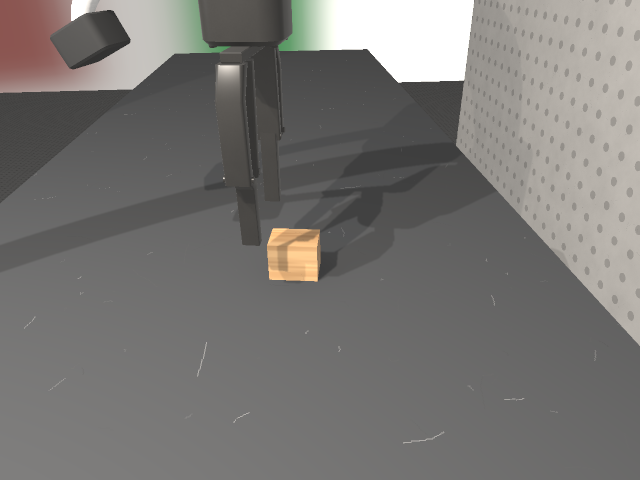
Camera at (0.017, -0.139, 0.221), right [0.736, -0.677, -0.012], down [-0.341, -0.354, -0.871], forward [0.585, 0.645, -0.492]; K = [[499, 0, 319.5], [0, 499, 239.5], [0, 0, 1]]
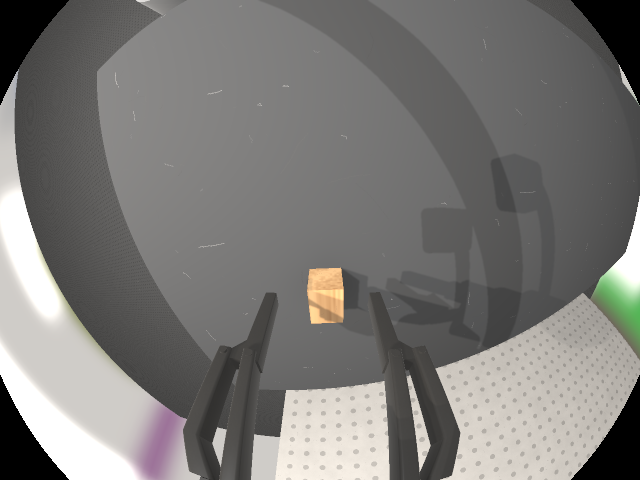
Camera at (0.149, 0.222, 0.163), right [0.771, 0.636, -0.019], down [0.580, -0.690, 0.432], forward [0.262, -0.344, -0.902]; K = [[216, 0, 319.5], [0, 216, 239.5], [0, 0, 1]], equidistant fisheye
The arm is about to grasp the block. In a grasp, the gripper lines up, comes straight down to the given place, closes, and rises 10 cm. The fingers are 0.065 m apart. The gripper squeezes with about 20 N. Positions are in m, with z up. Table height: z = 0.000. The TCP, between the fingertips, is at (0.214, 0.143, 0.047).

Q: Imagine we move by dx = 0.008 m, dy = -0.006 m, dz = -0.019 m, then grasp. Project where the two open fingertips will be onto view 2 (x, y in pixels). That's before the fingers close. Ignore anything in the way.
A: (285, 293) and (365, 292)

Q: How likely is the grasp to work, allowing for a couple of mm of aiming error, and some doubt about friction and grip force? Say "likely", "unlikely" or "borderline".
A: likely

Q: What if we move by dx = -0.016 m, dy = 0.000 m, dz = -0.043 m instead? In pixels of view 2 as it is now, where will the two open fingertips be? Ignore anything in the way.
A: (271, 256) and (346, 256)
